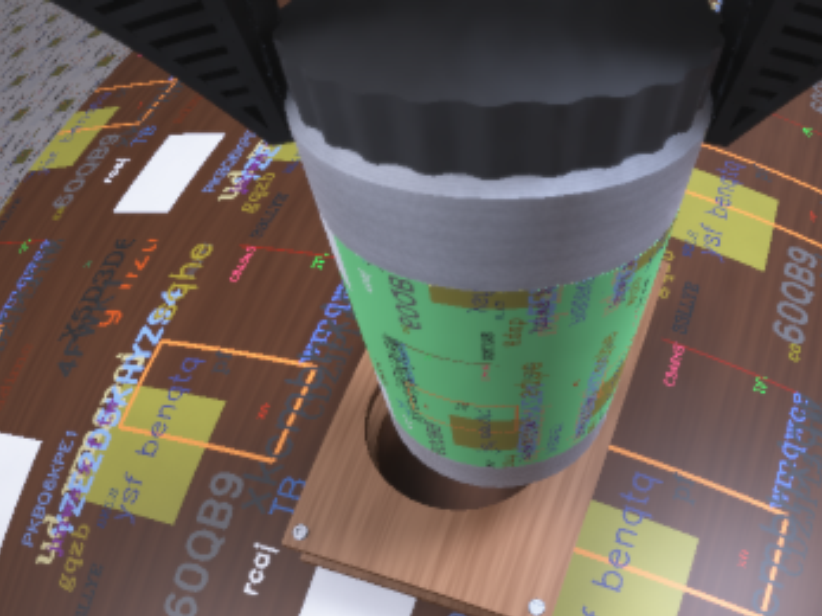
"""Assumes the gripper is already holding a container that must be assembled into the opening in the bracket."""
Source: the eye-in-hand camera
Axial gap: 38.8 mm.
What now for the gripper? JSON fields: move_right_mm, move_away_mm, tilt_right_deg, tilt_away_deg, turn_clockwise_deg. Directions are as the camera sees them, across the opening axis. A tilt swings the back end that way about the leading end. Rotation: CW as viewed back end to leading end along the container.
{"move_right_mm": -12.0, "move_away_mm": 10.4, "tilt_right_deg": 0, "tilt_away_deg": 0, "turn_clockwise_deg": 0}
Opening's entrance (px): [461, 419]
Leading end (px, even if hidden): [498, 390]
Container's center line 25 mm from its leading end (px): [498, 344]
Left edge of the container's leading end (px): [396, 398]
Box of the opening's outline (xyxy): [364, 339, 558, 510]
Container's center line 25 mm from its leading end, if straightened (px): [498, 344]
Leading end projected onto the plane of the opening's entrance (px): [498, 444]
